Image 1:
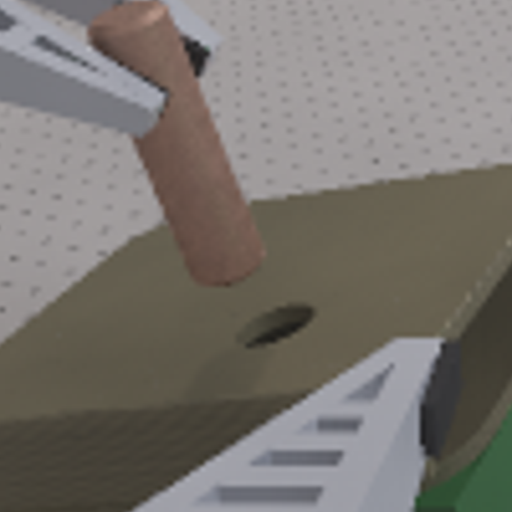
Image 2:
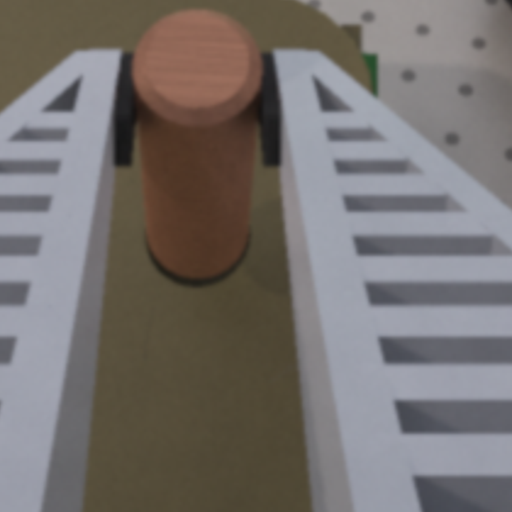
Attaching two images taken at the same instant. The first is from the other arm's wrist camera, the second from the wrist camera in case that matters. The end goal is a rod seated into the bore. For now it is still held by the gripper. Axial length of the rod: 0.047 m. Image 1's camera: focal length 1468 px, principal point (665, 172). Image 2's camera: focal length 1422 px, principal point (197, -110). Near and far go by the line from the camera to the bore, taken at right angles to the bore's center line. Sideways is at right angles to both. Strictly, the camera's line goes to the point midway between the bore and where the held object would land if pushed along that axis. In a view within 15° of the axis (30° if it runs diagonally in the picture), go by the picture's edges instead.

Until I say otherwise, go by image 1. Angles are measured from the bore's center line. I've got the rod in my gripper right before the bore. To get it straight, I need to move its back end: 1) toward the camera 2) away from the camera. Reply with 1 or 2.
2
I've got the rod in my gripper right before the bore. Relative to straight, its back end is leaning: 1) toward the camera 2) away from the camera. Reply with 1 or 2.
1
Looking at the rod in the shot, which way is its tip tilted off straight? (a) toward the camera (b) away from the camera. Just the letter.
b
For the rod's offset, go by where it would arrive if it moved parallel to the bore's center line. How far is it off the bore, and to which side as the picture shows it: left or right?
3.3 mm to the left
